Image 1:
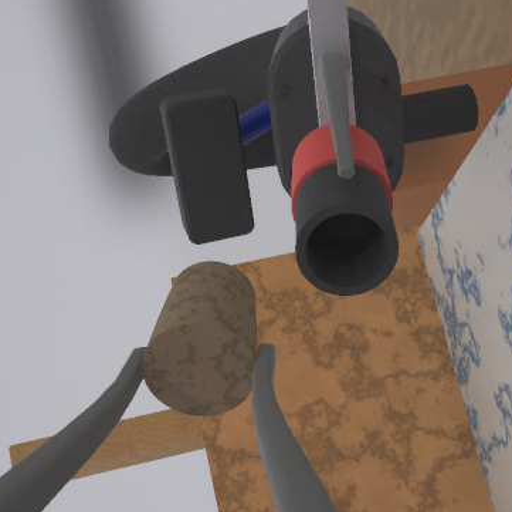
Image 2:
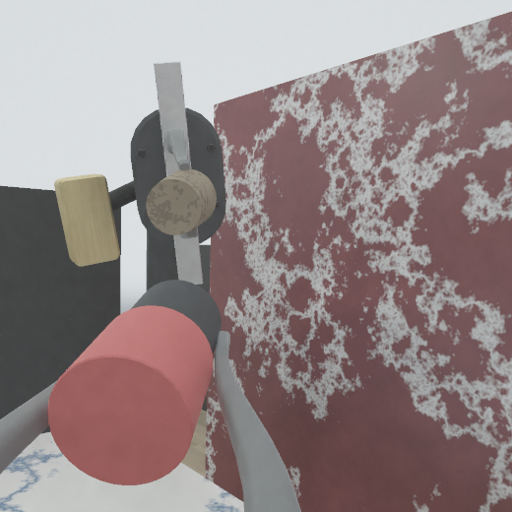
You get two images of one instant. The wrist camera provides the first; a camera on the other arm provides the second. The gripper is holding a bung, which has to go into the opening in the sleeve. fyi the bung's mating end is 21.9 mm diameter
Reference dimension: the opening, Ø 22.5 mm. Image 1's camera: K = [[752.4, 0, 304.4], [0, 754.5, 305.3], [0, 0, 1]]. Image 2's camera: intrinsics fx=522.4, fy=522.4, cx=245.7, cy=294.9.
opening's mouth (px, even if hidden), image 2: (178, 321)
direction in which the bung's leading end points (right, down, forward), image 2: [-0.08, 0.30, -0.95]

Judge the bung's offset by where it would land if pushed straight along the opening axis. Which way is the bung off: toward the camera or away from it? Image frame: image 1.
Toward the camera, 1 mm.

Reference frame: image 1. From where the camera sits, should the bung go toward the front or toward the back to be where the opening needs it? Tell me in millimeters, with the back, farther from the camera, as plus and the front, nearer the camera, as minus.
+1 mm
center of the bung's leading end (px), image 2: (173, 207)

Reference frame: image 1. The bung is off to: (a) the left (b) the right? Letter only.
a

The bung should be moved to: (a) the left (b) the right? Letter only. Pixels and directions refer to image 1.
b
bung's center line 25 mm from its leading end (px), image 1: (201, 360)
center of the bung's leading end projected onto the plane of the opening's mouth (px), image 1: (224, 242)
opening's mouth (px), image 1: (347, 251)
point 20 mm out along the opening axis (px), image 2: (189, 302)
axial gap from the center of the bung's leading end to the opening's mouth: 29 mm
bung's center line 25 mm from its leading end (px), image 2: (186, 199)
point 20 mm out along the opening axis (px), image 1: (351, 288)
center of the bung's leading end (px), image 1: (213, 298)
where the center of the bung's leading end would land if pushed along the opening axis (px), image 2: (153, 220)

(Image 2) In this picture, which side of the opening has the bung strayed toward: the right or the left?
It has strayed toward the left.

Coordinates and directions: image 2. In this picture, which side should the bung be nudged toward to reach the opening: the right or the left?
It should be nudged toward the right.
